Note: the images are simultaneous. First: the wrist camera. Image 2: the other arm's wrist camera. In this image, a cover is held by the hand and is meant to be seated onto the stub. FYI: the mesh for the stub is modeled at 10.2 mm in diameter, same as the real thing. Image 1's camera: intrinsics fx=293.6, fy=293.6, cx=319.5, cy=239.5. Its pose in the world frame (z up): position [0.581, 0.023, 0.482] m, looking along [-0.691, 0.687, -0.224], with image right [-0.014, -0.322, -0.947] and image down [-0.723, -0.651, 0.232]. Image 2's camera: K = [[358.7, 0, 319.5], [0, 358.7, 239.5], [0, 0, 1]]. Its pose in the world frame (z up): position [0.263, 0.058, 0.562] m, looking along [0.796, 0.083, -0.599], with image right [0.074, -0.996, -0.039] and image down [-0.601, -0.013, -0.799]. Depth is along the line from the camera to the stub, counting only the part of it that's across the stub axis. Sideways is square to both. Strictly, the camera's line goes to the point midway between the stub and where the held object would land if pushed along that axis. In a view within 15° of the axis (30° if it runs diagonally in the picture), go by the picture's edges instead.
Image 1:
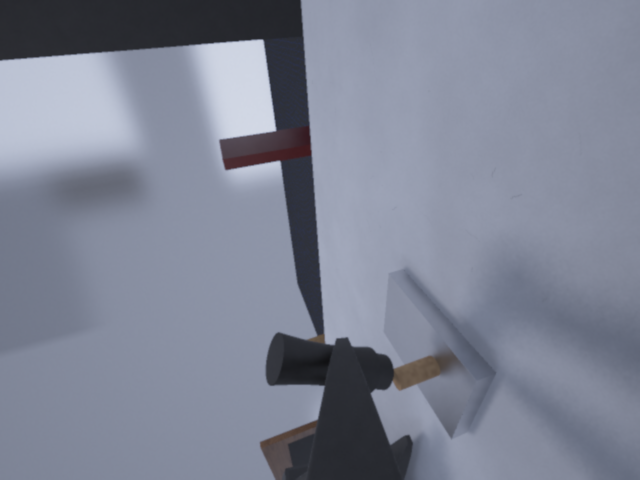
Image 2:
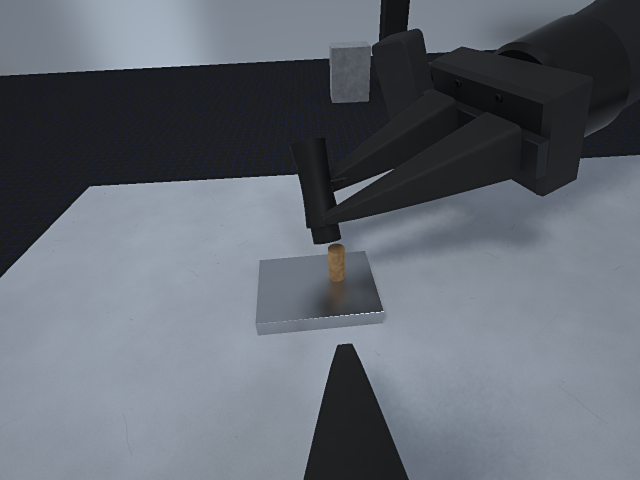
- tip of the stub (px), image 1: (395, 380)
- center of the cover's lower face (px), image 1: (383, 371)
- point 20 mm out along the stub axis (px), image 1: (358, 394)
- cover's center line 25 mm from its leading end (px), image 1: (340, 366)
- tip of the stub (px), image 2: (336, 248)
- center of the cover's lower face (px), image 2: (327, 241)
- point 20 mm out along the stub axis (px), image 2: (335, 220)
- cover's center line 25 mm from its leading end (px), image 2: (319, 199)
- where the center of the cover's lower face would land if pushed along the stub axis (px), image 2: (327, 247)
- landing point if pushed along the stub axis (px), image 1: (390, 369)

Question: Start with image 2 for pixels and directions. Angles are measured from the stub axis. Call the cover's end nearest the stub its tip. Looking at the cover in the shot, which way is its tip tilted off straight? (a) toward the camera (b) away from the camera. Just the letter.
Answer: a

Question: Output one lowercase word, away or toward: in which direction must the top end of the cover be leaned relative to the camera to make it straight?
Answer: toward

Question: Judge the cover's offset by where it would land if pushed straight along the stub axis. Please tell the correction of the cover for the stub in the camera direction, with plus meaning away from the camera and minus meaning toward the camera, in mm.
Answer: -1.6 mm

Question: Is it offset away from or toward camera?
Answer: Away

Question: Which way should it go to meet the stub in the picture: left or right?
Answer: Right

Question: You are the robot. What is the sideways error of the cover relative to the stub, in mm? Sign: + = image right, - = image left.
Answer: -5.0 mm

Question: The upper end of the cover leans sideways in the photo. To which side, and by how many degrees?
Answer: Left, 10°

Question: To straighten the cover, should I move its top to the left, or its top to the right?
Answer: Top to the right

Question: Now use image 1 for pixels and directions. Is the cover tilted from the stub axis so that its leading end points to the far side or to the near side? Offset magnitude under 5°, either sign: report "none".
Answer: far side

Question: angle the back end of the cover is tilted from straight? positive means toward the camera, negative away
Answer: +25°
